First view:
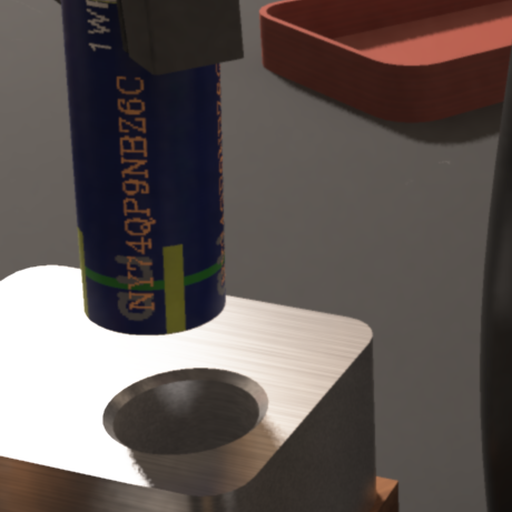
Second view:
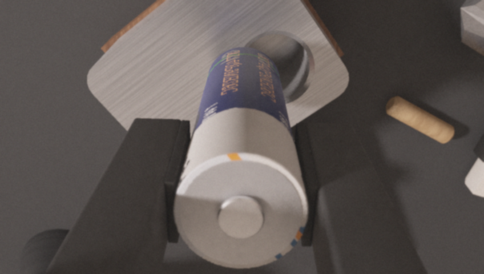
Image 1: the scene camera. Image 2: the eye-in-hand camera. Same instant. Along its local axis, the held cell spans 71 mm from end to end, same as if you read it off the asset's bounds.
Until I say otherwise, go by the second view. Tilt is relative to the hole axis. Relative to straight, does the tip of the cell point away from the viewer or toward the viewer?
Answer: away
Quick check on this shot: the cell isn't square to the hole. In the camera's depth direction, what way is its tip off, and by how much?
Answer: Away from the camera, 2.8°
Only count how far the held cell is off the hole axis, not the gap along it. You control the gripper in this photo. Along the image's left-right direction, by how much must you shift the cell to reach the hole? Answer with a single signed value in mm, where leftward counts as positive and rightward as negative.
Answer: -10 mm
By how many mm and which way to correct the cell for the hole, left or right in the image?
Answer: 10 mm right
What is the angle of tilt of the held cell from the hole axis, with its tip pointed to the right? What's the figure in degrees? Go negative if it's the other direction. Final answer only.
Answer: -0.4
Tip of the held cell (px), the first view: (155, 305)
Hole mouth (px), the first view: (186, 408)
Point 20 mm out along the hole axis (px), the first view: (175, 293)
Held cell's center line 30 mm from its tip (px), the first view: (146, 121)
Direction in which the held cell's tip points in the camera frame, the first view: [-0.08, 0.91, 0.40]
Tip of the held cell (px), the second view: (243, 82)
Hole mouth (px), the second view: (275, 69)
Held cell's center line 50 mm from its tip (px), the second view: (241, 158)
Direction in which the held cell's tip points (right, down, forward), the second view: [0.01, -0.40, 0.92]
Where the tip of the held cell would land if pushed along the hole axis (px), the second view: (243, 68)
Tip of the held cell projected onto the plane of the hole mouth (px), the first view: (163, 379)
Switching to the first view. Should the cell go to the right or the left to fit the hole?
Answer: It should go to the right.
